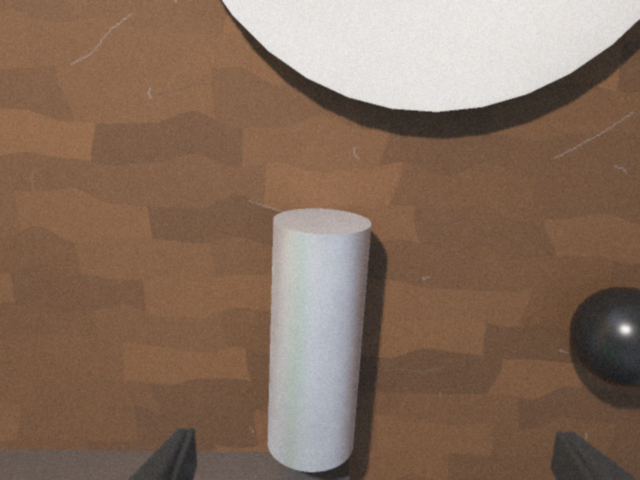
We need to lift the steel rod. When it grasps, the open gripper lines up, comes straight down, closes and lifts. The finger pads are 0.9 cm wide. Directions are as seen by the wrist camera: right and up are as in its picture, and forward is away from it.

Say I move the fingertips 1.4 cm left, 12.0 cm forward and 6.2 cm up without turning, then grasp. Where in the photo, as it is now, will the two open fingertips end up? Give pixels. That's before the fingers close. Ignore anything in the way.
(229, 187) and (392, 187)

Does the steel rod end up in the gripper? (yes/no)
no

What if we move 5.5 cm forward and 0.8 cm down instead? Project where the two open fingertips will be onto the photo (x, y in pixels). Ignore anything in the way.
(239, 399) and (470, 401)

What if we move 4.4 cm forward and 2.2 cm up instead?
(233, 303) and (482, 304)

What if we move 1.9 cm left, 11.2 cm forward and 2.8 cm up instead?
(214, 268) and (384, 269)

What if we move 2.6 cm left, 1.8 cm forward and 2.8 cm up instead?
(100, 290) and (401, 292)
